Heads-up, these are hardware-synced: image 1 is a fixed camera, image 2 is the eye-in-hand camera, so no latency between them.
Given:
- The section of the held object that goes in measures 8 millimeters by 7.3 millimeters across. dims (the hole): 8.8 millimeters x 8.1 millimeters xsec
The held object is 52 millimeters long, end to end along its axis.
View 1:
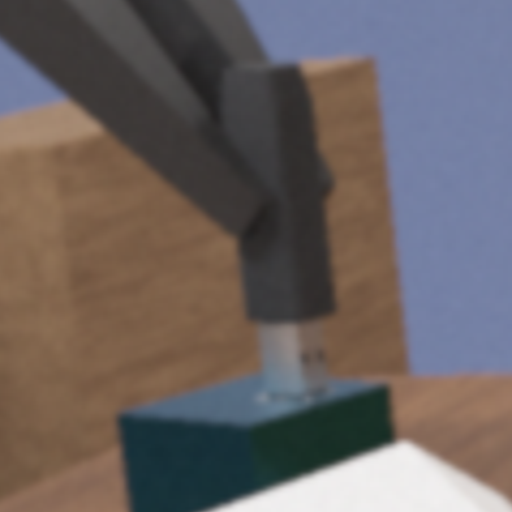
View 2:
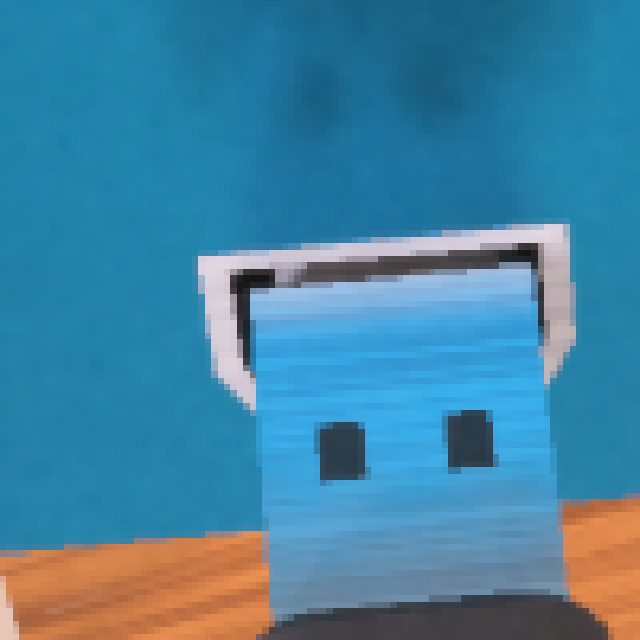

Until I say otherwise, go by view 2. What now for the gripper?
It's lined up and straight, so slide it straight in.
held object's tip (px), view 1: (300, 391)
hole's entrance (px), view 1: (299, 393)
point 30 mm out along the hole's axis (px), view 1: (277, 205)
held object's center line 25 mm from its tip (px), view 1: (282, 235)
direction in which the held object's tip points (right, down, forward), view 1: [0.09, 0.97, 0.22]
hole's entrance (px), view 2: (392, 335)
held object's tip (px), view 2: (398, 342)
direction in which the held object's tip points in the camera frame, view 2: [-0.06, -0.69, 0.72]
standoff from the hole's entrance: 0 mm
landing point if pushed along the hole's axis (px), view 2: (397, 337)
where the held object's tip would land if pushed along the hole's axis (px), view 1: (300, 393)
